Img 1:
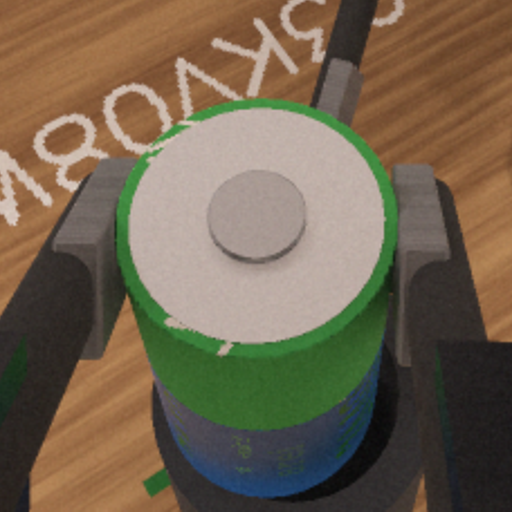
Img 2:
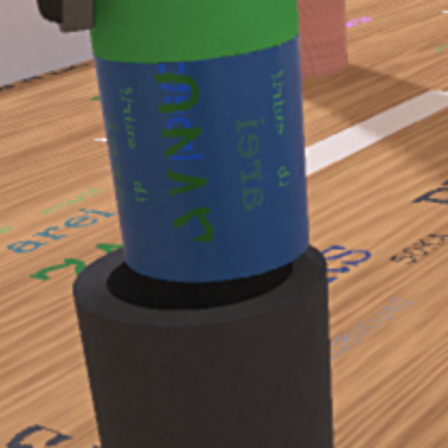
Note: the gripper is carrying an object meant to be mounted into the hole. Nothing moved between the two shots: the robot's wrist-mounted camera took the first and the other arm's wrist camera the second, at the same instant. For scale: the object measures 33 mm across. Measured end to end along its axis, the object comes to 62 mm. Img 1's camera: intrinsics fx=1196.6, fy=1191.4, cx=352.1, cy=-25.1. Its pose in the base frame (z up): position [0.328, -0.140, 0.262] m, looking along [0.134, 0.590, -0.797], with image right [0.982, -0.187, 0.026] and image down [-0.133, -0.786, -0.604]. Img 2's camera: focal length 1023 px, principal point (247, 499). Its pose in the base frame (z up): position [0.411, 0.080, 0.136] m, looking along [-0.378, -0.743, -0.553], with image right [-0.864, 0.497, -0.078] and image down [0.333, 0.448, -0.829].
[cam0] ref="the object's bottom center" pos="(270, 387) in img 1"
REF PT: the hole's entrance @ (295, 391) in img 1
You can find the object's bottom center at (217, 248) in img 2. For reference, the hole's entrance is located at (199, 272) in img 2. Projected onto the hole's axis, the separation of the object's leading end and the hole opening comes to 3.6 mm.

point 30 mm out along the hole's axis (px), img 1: (292, 322)
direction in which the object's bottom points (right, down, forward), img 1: [-0.03, 0.60, 0.80]
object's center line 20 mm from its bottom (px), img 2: (205, 132)
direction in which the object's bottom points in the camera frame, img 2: [0.08, 0.83, 0.55]
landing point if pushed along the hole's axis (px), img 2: (219, 267)
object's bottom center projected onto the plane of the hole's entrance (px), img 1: (271, 394)

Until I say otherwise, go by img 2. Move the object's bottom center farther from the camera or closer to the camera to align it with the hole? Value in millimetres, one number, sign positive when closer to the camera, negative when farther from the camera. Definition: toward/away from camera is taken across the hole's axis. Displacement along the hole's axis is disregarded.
1.4

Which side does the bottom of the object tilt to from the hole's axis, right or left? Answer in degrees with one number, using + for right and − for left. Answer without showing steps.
0.3

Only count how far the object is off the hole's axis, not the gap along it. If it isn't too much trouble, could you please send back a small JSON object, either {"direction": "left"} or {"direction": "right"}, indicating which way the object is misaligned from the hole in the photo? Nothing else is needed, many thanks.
{"direction": "right"}

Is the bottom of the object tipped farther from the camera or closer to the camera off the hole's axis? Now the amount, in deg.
0.2 deg closer
